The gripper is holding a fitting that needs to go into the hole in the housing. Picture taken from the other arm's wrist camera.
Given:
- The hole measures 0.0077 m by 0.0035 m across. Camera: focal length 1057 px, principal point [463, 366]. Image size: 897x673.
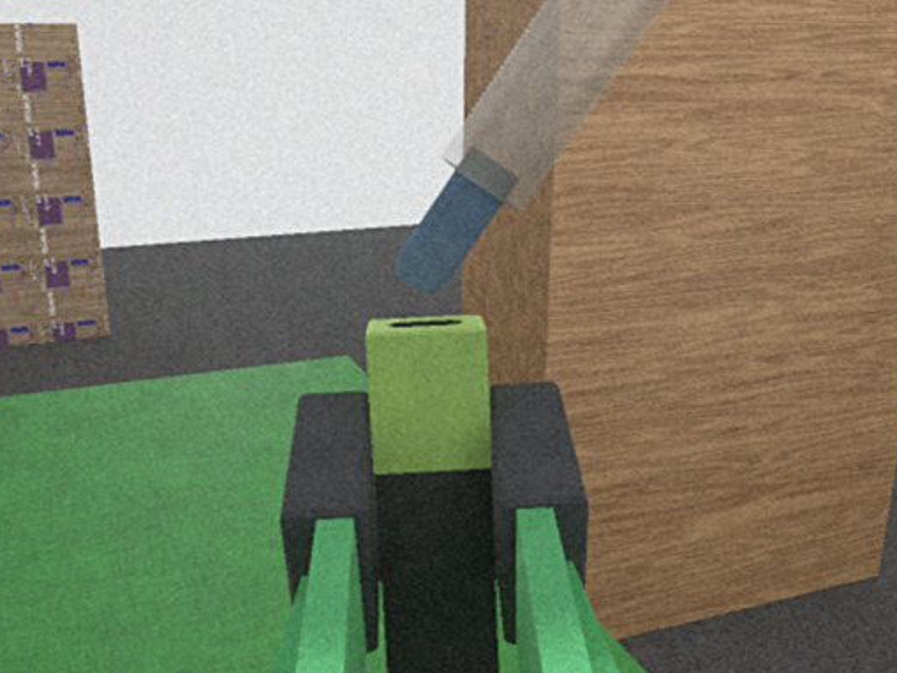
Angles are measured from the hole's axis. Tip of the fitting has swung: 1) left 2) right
1
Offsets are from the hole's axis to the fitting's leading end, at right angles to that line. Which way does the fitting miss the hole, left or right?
left
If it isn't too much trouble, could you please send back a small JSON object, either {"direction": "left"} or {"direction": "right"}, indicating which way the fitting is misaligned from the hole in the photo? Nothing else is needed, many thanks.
{"direction": "left"}
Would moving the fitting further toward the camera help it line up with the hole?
Yes
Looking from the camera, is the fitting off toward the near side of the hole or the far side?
Far side
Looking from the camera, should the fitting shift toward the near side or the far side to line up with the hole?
Near side
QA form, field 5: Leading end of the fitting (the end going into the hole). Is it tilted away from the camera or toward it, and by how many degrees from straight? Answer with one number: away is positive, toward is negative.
9°
